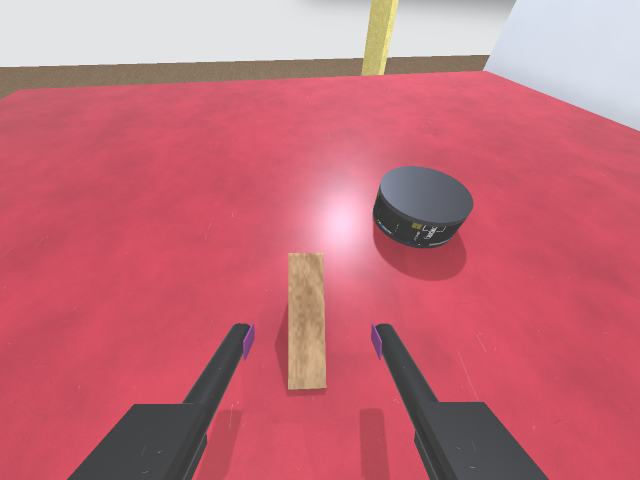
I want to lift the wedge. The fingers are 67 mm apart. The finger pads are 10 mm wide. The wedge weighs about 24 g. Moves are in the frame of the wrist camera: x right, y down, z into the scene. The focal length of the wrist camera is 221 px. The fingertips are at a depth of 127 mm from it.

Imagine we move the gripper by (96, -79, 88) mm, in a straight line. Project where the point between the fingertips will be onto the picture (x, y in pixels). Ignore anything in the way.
(414, 212)

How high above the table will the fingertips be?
18 mm

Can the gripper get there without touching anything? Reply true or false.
false

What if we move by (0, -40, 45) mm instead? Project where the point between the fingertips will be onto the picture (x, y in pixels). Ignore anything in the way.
(315, 255)
